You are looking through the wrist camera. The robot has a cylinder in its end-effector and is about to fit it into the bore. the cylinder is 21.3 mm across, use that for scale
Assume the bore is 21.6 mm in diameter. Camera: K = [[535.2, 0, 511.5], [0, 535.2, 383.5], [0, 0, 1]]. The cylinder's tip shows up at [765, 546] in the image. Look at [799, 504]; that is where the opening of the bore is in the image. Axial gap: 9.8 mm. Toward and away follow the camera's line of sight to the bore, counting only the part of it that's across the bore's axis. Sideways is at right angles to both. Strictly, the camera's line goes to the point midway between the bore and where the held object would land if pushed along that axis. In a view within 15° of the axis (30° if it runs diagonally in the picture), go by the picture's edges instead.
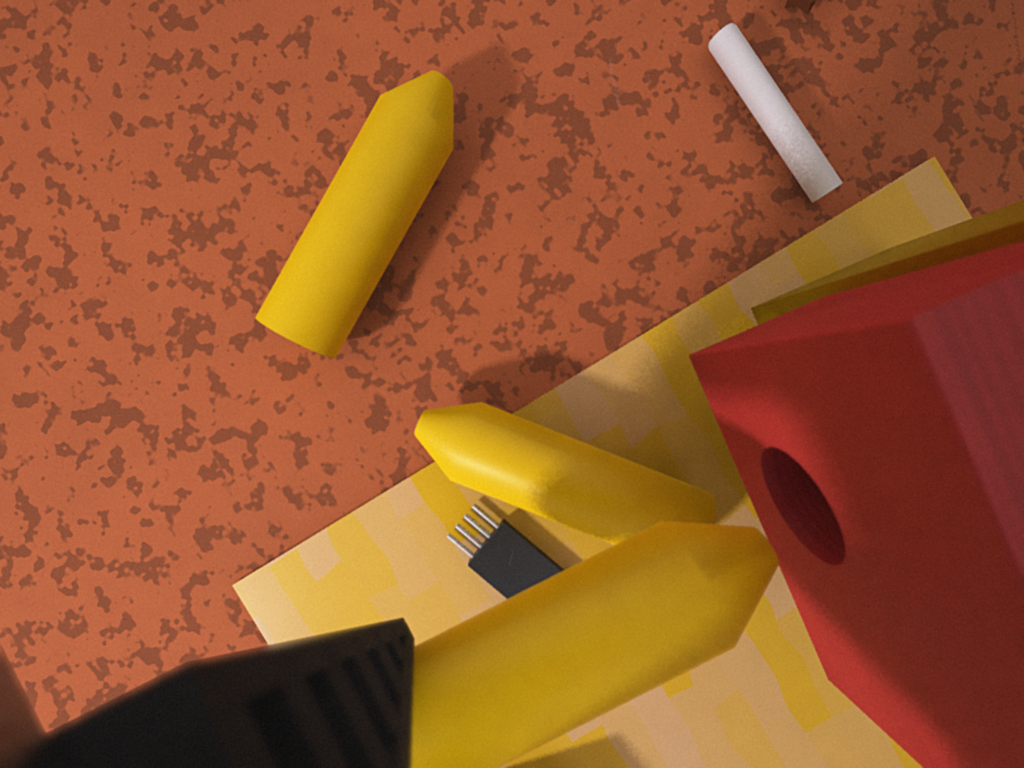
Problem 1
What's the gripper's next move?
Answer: Tilt the cylinder's tail end 3° toward the top of the picture, pivoting on its tip. Move the cylinder 4 mm toward the top of the picture and 4 mm to the far side. Then guide it straight in.
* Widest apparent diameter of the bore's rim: 138 px
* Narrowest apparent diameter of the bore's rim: 47 px
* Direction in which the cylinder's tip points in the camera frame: [0.89, -0.45, 0.00]
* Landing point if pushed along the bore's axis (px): [820, 522]
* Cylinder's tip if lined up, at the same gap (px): [747, 527]
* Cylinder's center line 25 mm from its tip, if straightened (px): [624, 606]
